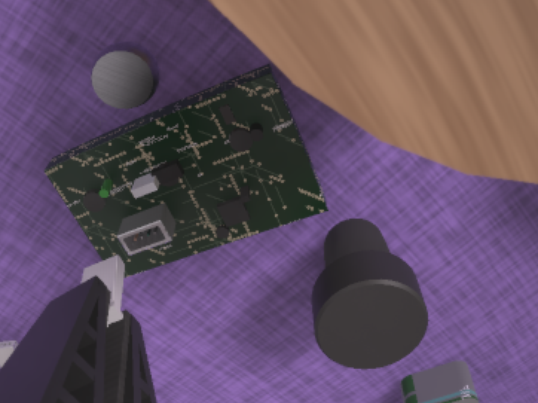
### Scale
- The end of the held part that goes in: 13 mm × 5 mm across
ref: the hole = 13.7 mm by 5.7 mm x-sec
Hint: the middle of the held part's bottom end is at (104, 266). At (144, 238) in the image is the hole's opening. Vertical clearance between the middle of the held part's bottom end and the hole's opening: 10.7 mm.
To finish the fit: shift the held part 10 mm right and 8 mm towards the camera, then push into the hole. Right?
No. Swing the held part's rear end 7° left and 3° away from the camera, pivoting on its tip. Then make that move, and guide it straight in.
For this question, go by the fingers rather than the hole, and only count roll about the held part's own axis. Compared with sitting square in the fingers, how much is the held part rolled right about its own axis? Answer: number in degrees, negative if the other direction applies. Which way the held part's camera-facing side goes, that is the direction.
8
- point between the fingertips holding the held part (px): (95, 312)
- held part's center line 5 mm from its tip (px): (103, 275)
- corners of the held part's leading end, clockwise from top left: (83, 268), (118, 253), (125, 265), (91, 279)
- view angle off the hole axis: 34°
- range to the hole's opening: 19.2 cm
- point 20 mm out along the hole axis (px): (133, 274)
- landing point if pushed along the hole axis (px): (111, 248)
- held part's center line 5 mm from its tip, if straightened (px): (101, 276)
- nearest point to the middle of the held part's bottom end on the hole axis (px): (138, 257)
